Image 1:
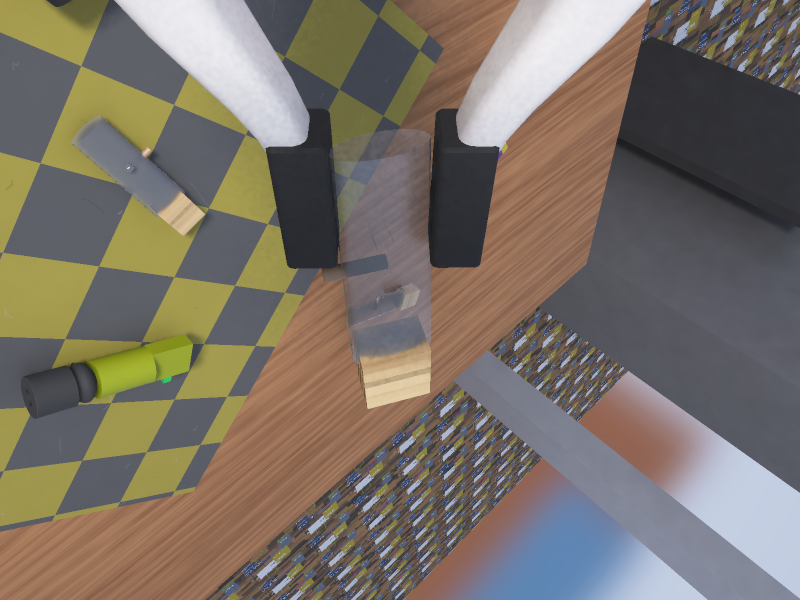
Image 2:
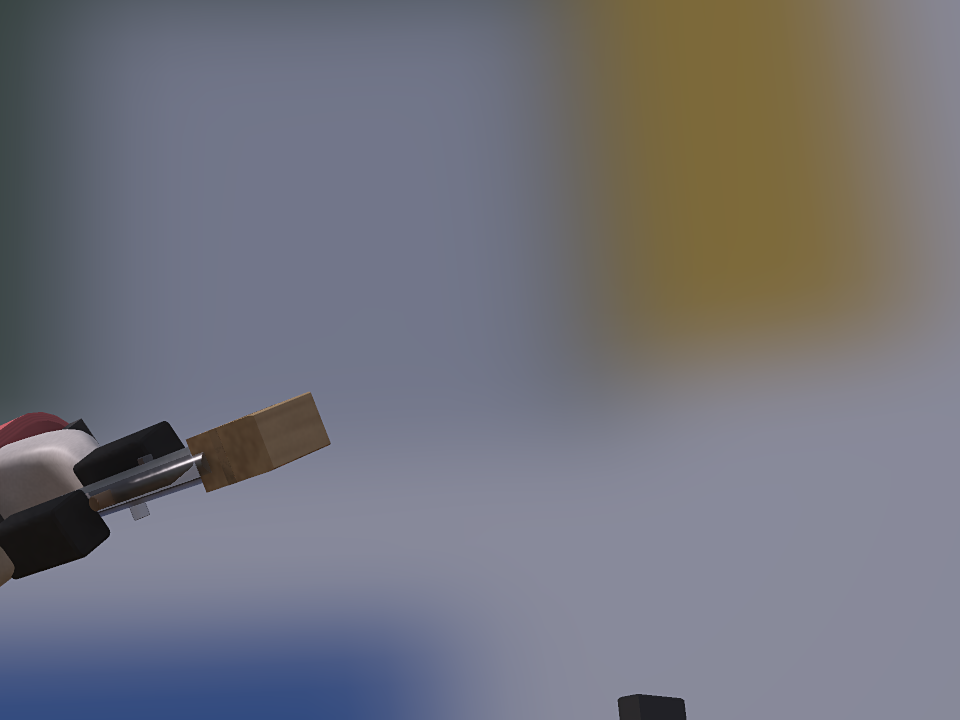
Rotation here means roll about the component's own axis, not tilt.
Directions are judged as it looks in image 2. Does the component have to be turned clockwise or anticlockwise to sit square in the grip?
anticlockwise
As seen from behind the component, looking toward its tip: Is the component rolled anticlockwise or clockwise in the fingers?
anticlockwise
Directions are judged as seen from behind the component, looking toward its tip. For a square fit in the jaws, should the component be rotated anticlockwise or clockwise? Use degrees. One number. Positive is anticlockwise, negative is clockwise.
-15
